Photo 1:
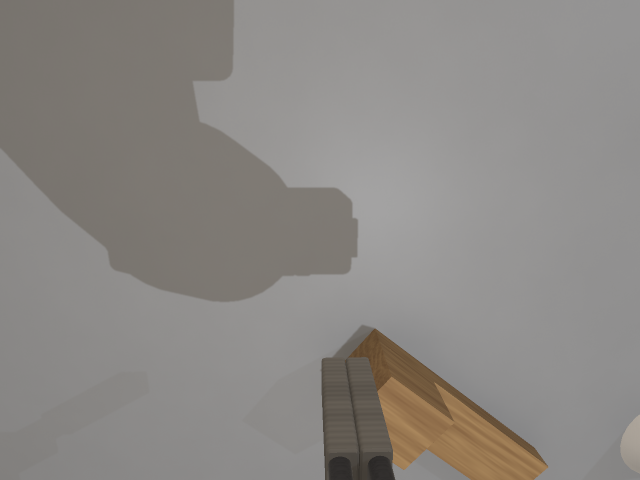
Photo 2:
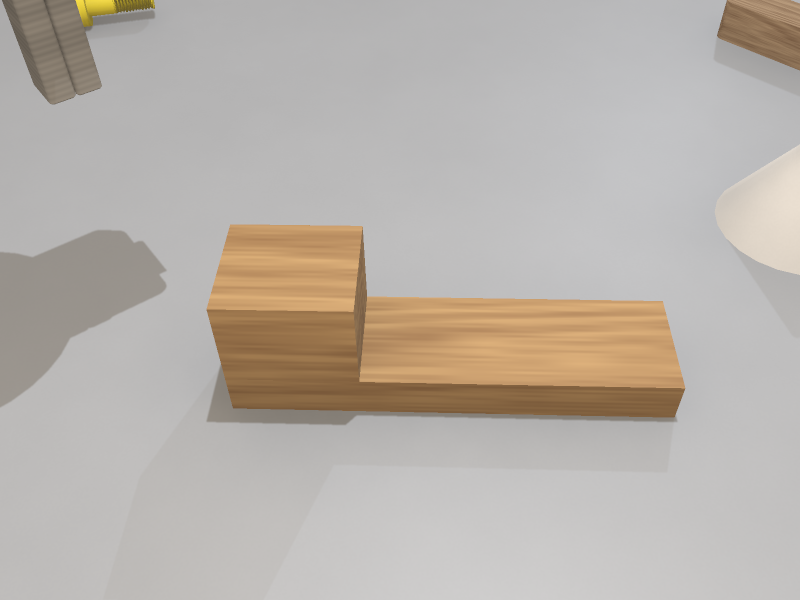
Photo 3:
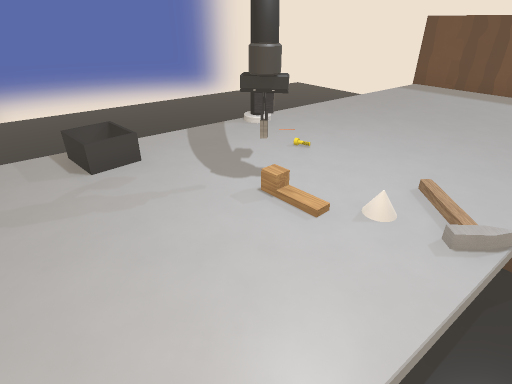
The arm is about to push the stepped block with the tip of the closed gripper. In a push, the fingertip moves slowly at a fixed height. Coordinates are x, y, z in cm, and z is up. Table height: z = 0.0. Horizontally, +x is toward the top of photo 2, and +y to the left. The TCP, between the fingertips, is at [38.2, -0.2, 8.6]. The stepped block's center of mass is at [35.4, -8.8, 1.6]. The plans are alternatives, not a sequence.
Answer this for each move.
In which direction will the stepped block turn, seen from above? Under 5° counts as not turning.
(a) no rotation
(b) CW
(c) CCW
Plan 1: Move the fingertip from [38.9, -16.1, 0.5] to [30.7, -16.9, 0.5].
b
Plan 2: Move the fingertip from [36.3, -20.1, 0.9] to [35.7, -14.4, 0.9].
a
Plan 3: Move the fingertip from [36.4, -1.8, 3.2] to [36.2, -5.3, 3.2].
a
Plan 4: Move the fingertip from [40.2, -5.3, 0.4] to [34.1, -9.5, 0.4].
c
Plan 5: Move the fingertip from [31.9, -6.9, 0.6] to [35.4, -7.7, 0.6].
b
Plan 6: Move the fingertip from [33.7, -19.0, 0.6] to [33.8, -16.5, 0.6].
a
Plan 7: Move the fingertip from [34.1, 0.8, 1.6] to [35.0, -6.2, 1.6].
a
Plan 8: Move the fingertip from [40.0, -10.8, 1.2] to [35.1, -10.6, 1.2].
b
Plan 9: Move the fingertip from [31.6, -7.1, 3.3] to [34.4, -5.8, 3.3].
b
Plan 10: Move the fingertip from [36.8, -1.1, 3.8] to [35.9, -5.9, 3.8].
a
